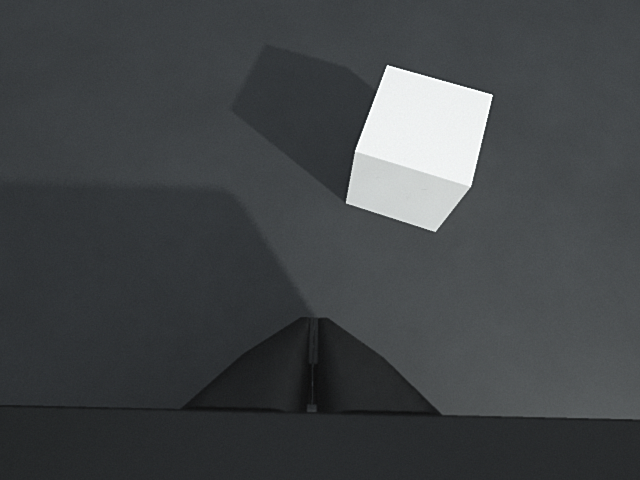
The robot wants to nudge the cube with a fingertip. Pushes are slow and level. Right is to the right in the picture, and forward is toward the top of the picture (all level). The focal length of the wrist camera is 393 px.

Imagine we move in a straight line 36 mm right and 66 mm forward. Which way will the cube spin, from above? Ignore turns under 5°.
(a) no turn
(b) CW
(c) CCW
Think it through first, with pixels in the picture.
The push goes from [313, 336] to [405, 167].
In the picture, it goes mostly up.
The center of mass is at [412, 153]. Projected to the push's height, it's at [416, 146].
The push's line passes through the center of mass.
Pushing up, through the center of mass, slides it with almost no turn.
Answer: a

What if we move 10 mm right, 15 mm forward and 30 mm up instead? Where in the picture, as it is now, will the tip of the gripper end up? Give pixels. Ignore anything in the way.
[348, 270]
